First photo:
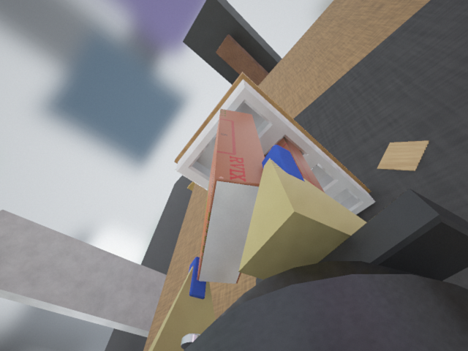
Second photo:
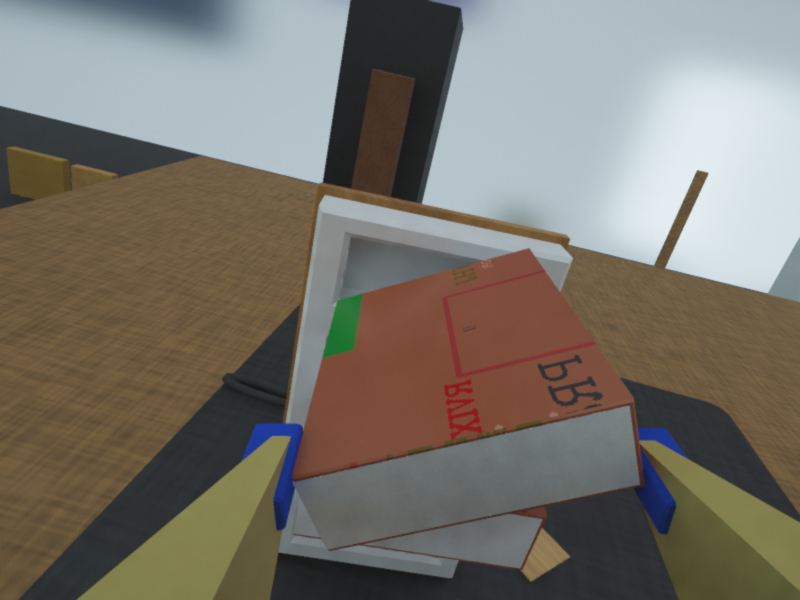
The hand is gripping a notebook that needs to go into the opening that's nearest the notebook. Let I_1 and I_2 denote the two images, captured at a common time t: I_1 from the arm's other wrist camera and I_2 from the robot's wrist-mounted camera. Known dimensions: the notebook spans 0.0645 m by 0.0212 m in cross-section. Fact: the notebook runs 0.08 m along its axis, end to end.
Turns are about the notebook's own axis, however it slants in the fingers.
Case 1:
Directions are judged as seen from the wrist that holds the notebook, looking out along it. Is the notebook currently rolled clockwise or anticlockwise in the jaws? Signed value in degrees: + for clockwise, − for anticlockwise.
-17
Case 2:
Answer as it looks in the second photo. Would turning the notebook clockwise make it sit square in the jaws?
yes
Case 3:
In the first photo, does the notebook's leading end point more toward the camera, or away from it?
away
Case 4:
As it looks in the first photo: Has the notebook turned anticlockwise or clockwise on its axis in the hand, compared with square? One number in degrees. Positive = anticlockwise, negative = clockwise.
17
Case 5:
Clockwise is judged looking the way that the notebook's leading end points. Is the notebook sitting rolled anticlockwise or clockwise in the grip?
anticlockwise
